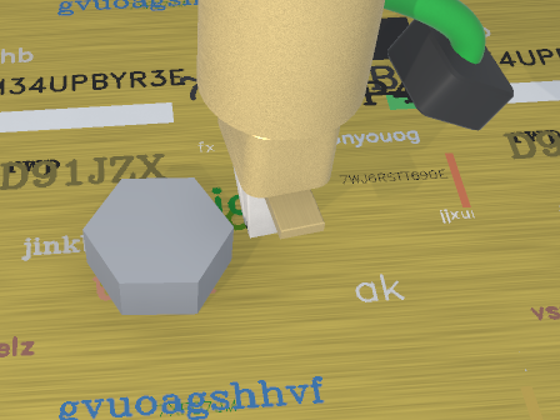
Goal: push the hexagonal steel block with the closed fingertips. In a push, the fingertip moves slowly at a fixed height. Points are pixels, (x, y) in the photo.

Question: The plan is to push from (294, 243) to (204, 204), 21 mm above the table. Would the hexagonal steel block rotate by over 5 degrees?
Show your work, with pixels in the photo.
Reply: In the photo, it goes mostly left.
The center of mass is at (158, 245). Projected to the push's height, it's at (158, 235).
The push's line passes above the center of mass.
Pushing left, above the center of mass, turns it counterclockwise.
Answer: Yes
